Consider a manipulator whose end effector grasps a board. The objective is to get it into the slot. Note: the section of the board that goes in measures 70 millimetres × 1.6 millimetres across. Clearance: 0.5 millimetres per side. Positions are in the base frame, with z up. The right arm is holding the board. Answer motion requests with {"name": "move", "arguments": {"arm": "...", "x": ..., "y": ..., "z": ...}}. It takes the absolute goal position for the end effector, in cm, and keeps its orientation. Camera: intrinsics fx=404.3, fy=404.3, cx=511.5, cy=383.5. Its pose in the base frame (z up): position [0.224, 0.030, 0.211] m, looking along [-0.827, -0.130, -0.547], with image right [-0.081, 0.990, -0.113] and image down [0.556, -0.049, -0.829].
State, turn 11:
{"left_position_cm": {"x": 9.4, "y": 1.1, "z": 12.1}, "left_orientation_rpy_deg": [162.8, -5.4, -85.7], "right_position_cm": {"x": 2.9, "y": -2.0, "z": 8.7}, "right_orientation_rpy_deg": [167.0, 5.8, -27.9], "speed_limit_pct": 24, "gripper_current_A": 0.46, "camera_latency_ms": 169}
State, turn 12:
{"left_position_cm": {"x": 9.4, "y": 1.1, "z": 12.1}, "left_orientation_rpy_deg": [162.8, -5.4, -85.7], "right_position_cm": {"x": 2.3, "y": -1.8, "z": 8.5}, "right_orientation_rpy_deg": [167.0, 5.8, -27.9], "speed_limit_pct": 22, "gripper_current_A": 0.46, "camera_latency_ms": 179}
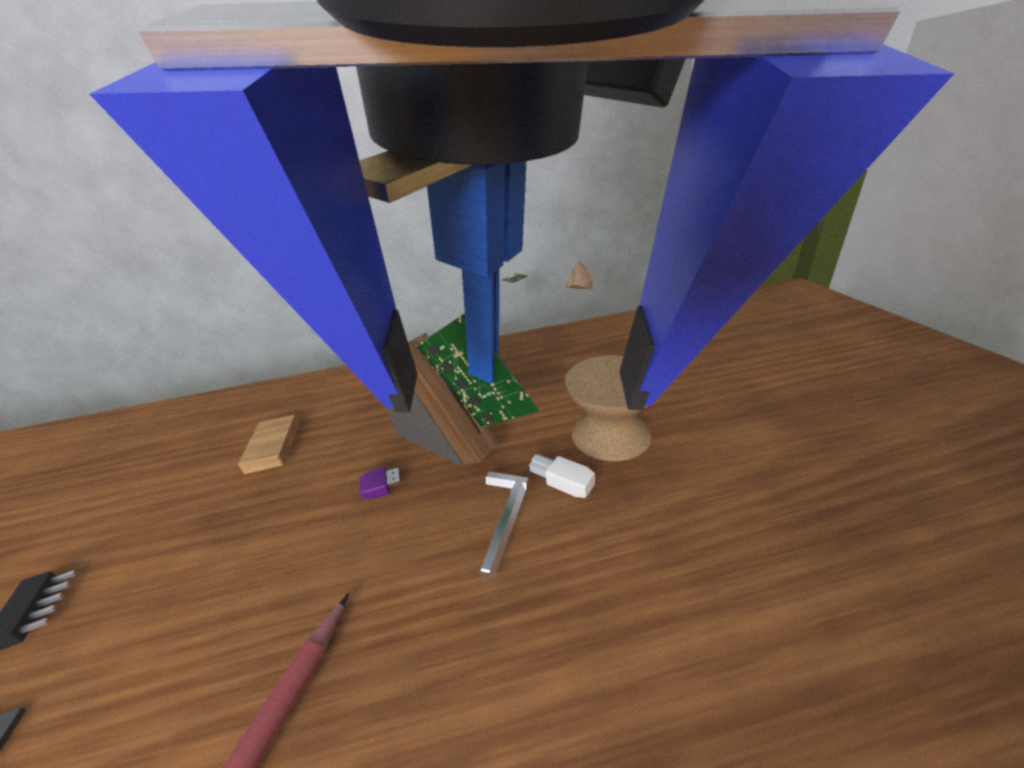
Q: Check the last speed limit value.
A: 22%
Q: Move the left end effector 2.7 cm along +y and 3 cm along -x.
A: {"name": "move", "arguments": {"arm": "left", "x": 6.4, "y": 3.8, "z": 12.1}}
